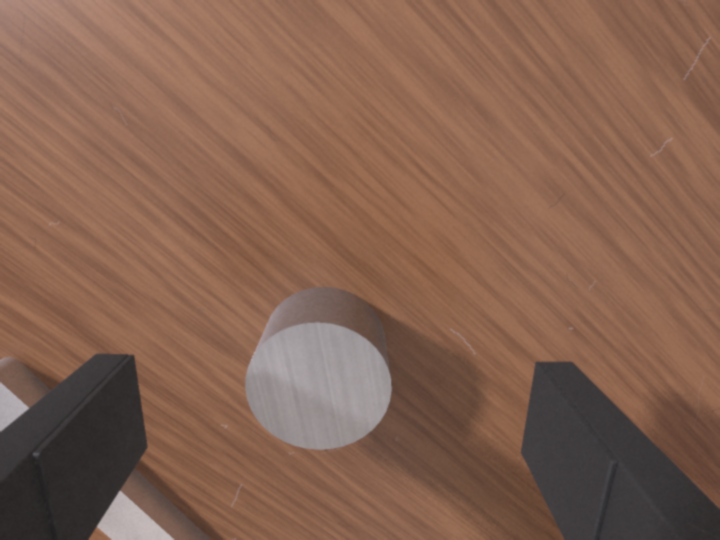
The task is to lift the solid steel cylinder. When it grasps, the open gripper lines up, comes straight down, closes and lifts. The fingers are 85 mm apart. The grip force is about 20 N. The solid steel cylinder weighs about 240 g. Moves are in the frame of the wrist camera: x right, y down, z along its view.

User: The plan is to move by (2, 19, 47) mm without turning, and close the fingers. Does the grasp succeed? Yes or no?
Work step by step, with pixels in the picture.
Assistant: Open fingertips: (219, 418) and (479, 422)
Their height above the table: 7 mm
Way in: clear.
The fingers overlap it by 20 mm from their tips.
They meet a corner or a slope.
That's too steep for friction to hold.
Answer: No
